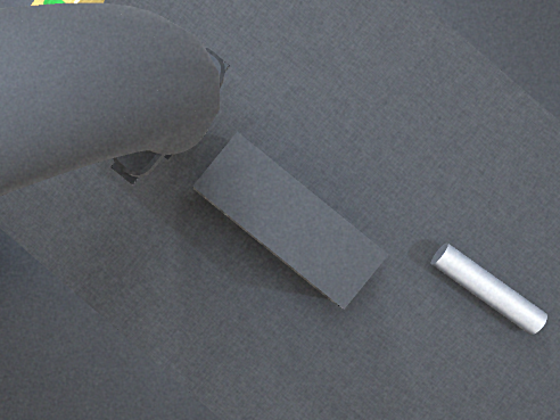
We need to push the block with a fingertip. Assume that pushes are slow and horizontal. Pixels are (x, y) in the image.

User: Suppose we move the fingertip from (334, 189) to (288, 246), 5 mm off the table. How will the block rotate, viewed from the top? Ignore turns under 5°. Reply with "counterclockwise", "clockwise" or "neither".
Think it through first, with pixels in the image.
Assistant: In the image, it goes mostly down.
The center of mass is at (285, 220).
The push's line passes right of the center of mass.
Pushing down, right of the center of mass, turns it clockwise.
Answer: clockwise
